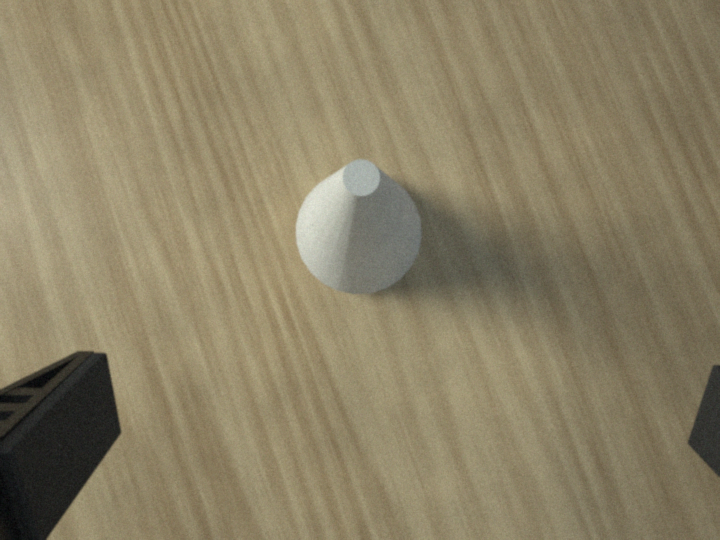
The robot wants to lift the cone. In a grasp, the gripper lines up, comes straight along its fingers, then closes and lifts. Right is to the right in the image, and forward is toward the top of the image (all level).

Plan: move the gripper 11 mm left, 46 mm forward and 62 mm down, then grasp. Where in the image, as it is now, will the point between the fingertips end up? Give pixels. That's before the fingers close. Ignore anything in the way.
(350, 214)

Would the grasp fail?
No.

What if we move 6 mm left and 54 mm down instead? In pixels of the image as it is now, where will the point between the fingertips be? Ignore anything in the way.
(368, 363)

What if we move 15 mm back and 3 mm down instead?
(406, 475)

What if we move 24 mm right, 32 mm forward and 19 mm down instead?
(501, 240)

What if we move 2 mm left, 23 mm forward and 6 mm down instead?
(392, 274)

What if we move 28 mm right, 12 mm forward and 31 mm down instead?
(507, 327)

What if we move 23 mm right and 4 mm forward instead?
(532, 378)

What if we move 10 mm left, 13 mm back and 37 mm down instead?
(354, 422)
